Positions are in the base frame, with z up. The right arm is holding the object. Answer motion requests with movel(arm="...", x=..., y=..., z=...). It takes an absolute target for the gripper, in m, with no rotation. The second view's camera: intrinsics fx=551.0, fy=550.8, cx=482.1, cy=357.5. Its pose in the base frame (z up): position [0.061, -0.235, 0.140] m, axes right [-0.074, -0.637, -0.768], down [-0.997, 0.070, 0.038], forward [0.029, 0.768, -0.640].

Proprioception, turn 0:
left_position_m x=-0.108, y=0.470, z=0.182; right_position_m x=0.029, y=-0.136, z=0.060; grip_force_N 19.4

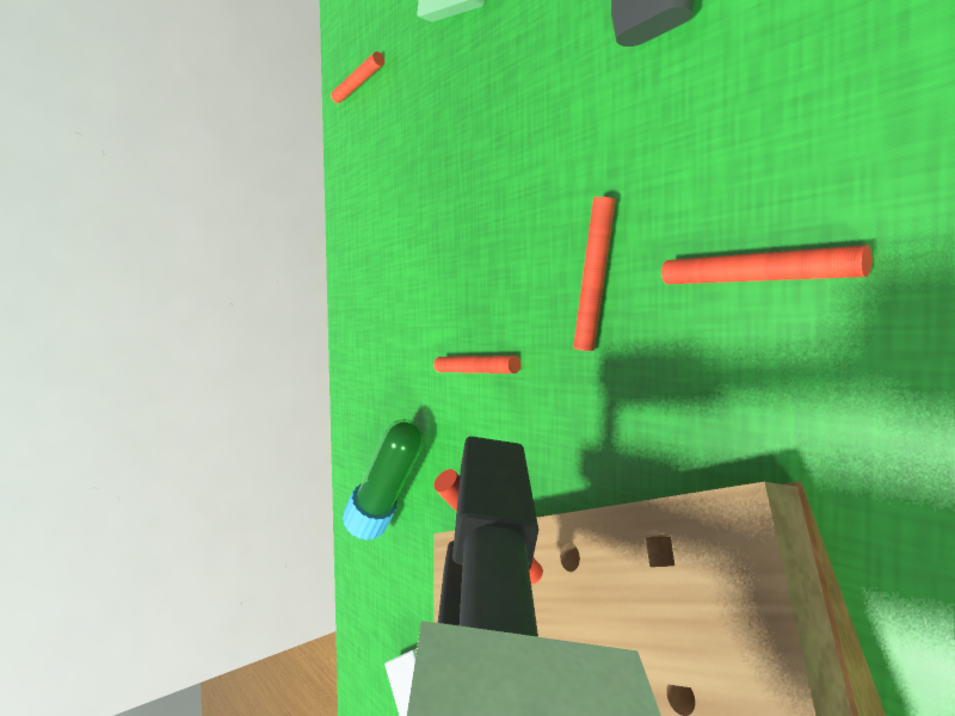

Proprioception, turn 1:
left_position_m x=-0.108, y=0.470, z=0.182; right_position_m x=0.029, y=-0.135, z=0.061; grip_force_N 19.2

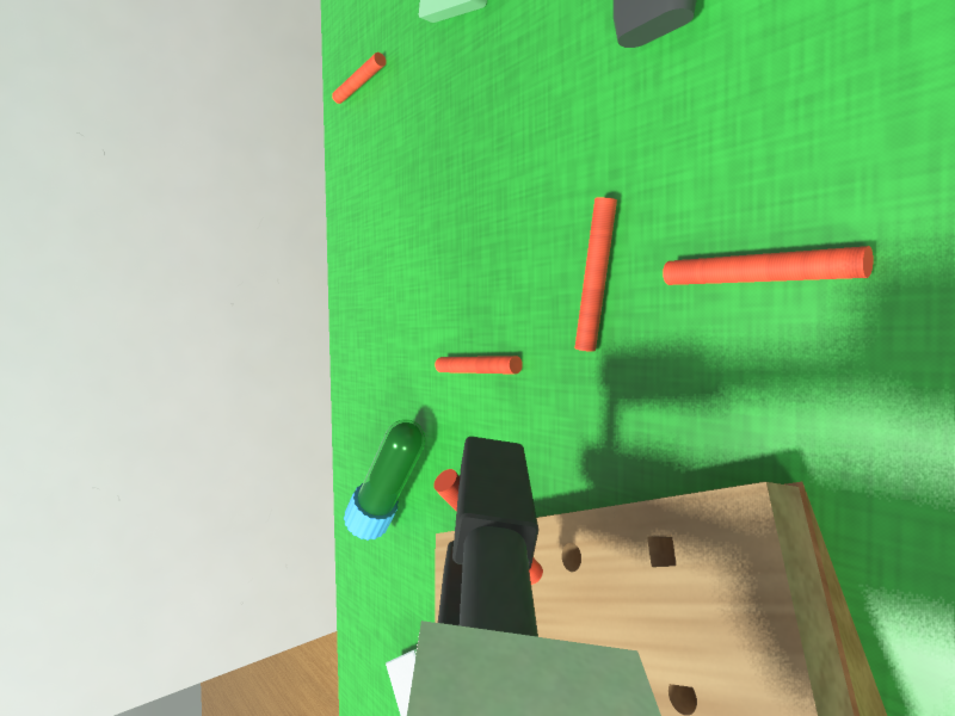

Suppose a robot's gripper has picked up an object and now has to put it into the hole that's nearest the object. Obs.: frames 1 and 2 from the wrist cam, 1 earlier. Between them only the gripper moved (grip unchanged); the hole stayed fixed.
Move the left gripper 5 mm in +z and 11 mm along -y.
movel(arm="left", x=-0.108, y=0.459, z=0.187)
